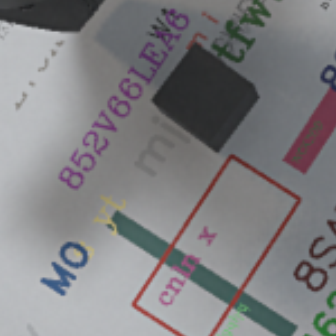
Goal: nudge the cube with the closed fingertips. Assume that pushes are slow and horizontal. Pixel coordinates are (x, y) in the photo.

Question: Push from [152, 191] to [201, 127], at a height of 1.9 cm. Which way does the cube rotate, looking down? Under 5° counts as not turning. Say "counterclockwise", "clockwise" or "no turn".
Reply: counterclockwise
